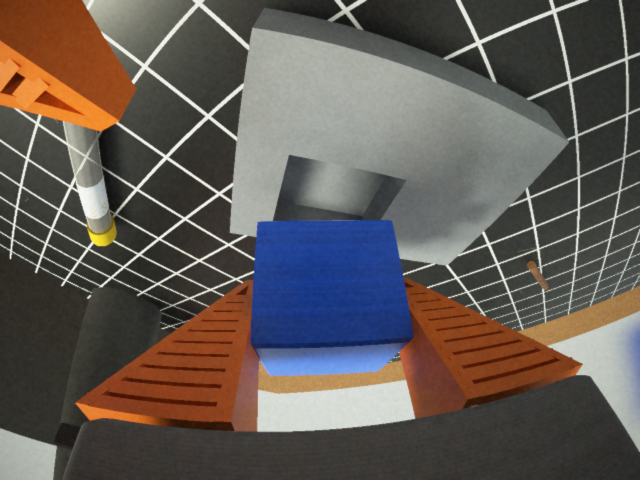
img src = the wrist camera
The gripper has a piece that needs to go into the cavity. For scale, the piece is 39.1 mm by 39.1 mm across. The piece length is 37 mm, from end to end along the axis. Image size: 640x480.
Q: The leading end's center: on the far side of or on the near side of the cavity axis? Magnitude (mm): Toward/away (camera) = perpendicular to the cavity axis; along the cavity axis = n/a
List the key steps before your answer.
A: Leading end at (322, 253), cavity at (333, 205)
Gap along the axis ≈ 18.8 mm
Pushed straight in, it lands at (322, 210)
Its miss has a component of 4.5 px to the far side
Scale that way ≈ 1.74 px/mm
Offset = 4.5 / 1.74 = 2.6 mm
So: far side, 2.6 mm

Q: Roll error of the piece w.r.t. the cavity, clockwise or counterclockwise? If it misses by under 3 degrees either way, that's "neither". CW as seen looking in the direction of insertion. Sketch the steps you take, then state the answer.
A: Across its leading end, its midline runs from (267, 254) to (376, 252)
Matched to the cavity, that would run from (267, 248) to (372, 258)
So it's rolled about 12° counterclockwise
So: counterclockwise

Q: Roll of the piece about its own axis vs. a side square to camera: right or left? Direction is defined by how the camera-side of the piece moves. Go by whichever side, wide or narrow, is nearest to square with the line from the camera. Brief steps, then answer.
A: Across its leading end, its midline runs from (267, 254) to (376, 252)
Square to the camera, that would run from (267, 256) to (376, 250)
So it's rolled about 5° right
So: right

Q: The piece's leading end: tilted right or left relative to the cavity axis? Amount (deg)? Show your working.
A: Leading end at (322, 253)
30 mm back along its center line: (327, 340)
If it were straight, that would be at (321, 340)
The difference has a component of 5.6 px right
At about 3.39 px/mm, that's 5.6 / 3.39 = 1.7 mm
Its rear end leans asin(1.7 / 30) = 3° that way, so its leading end points left
So: left, 3 degrees
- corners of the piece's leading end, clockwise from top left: (261, 221), (387, 219), (367, 277), (271, 279)
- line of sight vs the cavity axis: 50 degrees
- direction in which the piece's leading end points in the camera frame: [-0.05, -0.83, 0.55]
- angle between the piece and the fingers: 27 degrees
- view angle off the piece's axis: 59 degrees
